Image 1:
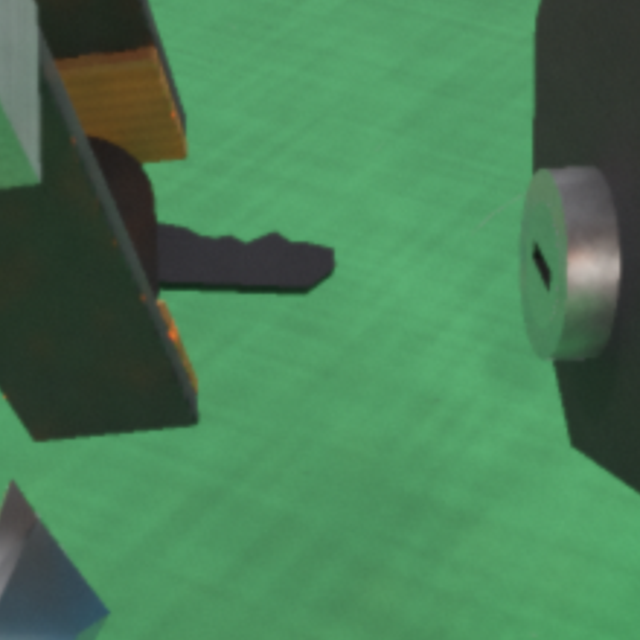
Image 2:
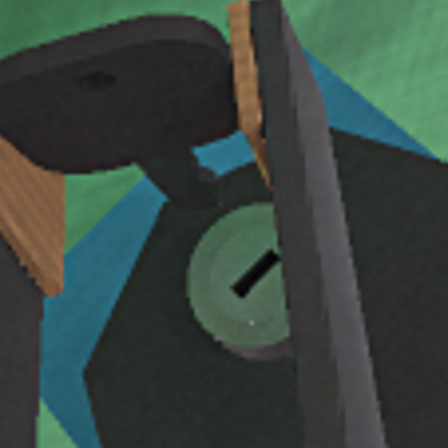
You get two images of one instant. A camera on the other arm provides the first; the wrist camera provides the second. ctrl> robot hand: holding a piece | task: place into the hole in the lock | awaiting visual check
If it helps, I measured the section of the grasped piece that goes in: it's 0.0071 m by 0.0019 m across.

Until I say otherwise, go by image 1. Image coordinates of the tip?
(333, 261)
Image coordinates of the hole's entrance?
(542, 265)
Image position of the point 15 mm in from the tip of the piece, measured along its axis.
(191, 255)
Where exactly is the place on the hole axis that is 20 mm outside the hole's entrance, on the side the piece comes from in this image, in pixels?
(356, 273)
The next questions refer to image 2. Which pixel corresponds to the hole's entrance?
(255, 273)
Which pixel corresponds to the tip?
(210, 201)
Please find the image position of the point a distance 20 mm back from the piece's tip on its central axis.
(156, 140)
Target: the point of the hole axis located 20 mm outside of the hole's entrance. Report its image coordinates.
(203, 217)
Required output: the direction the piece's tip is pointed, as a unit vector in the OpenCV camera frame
[0.33, 0.51, 0.80]
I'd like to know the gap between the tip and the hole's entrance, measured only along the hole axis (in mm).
22.1
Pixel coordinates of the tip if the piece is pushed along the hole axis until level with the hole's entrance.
(268, 265)
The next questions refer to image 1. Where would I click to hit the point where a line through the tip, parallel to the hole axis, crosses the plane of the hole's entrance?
(538, 253)
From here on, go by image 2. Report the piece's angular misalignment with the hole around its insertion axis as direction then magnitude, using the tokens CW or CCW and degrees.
CW 33
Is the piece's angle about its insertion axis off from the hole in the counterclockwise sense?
No.
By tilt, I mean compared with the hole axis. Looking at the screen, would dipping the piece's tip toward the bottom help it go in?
Yes
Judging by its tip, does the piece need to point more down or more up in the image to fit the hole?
down
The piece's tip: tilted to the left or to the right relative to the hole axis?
left
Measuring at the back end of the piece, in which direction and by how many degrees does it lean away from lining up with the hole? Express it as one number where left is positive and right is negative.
-3°
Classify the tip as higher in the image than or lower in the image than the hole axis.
higher
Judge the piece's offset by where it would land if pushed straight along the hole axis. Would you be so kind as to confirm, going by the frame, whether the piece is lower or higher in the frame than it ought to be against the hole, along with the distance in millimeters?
Higher, 0.9 mm
